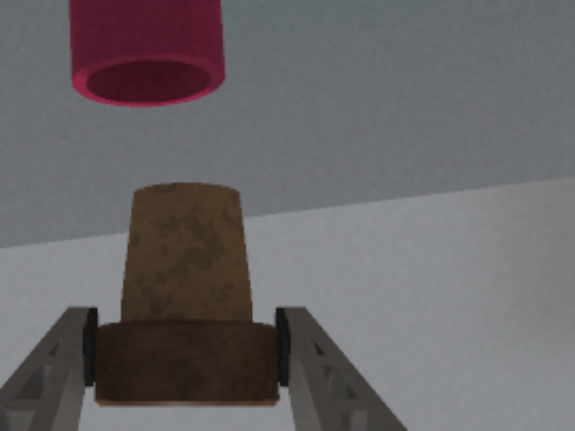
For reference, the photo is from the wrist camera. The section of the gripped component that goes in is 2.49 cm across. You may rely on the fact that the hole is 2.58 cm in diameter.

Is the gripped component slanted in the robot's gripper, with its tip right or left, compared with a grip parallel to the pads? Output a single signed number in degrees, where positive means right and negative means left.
0
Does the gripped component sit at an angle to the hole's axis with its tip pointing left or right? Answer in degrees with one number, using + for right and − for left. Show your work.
Tip at (186, 194)
30 mm back along its center line: (186, 349)
If it were straight, that would be at (195, 349)
The difference has a component of 8.5 px left
At about 5.28 px/mm, that's 8.5 / 5.28 = 1.6 mm
Its back end leans asin(1.6 / 30) = 3° that way, so its tip points right
Answer: +3
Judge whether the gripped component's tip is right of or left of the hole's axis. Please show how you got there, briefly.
Tip at (186, 194), hole at (149, 83)
Gap along the axis ≈ 25.0 mm
Pushed straight in, it lands at (179, 71)
Its miss has a component of 31.4 px right
Scale that way ≈ 4.95 px/mm
Offset = 31.4 / 4.95 = 6.3 mm
Answer: Right
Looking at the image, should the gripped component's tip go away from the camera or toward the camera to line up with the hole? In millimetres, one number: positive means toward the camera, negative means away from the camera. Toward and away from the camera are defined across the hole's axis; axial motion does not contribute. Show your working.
Tip at (186, 194), hole at (149, 83)
Gap along the axis ≈ 25.0 mm
Pushed straight in, it lands at (179, 71)
Its miss has a component of 9.7 px toward the camera
Scale that way ≈ 1.71 px/mm
Offset = 9.7 / 1.71 = 5.7 mm
Answer: -5.7
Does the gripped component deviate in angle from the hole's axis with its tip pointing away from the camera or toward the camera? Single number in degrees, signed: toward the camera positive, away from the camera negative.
0
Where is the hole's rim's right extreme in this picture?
(211, 80)
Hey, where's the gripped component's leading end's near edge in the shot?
(187, 182)
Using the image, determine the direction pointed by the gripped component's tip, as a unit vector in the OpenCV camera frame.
[0.00, -0.99, 0.16]
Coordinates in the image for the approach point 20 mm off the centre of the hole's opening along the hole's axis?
(153, 178)
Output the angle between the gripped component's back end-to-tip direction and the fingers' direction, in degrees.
61
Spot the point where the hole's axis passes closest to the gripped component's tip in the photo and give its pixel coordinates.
(154, 202)
